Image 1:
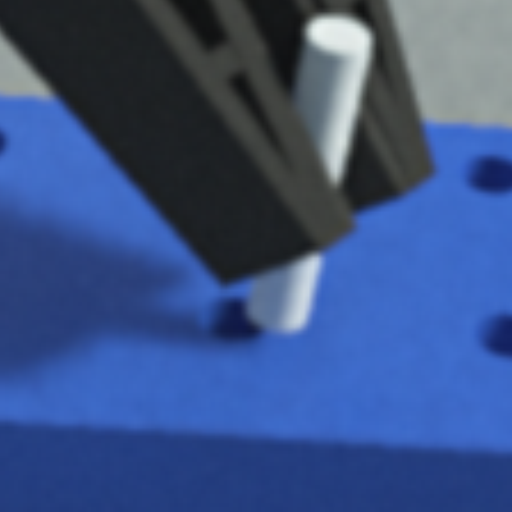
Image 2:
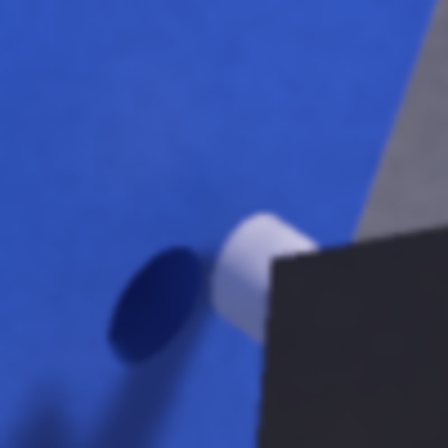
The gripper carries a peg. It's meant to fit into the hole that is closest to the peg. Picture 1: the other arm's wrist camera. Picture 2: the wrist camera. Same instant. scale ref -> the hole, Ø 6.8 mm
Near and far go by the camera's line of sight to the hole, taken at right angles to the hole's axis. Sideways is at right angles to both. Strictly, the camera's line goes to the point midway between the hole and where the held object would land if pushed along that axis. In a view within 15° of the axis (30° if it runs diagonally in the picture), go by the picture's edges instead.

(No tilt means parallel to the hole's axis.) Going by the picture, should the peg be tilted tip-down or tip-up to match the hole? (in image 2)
tip-up
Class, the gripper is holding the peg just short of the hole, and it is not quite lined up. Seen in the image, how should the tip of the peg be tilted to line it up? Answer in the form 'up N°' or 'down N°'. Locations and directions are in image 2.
up 5°
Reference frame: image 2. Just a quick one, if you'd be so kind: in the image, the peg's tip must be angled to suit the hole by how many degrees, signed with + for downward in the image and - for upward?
-5°
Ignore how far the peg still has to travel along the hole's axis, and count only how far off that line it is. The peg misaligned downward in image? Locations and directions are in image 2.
No
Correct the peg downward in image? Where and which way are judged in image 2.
Yes
